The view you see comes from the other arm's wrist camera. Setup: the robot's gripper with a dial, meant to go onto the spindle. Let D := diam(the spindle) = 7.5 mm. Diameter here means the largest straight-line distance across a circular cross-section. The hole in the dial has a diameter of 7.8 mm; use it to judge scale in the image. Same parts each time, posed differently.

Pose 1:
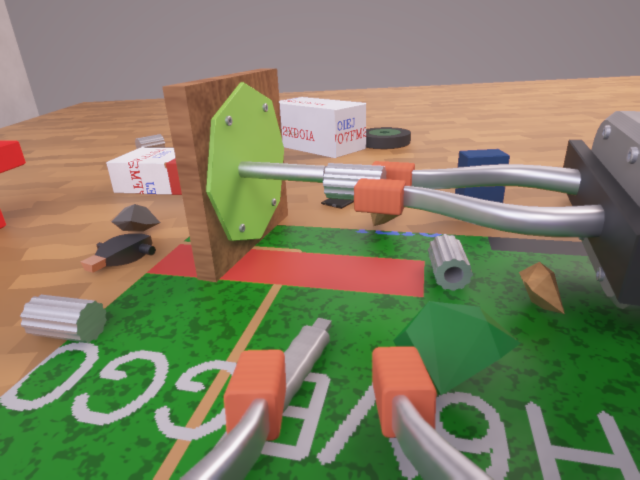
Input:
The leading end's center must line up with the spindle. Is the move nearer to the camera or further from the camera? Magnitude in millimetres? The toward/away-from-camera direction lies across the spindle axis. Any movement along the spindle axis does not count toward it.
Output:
further, 1.7 mm
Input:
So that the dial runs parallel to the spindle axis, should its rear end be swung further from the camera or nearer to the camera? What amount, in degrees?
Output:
0 degrees
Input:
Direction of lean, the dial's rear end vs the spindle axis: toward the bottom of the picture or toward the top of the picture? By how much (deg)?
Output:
0 degrees

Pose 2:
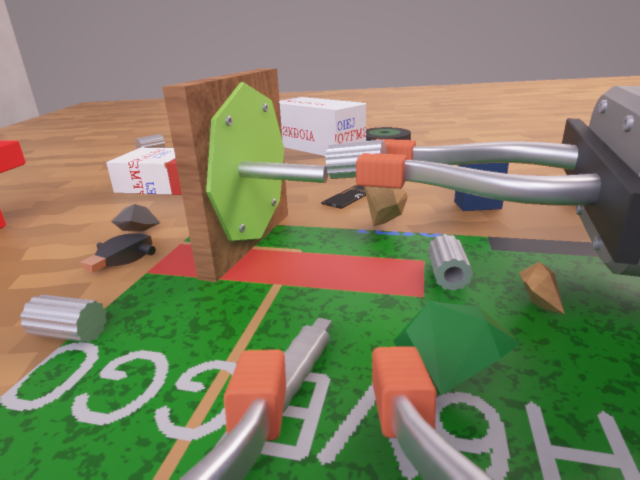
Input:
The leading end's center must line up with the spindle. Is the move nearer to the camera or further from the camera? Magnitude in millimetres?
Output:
nearer, 3.8 mm
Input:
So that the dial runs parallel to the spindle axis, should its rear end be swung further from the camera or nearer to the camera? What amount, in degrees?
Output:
further, 2 degrees
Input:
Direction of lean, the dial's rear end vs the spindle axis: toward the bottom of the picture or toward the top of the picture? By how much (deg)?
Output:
up, 7 degrees
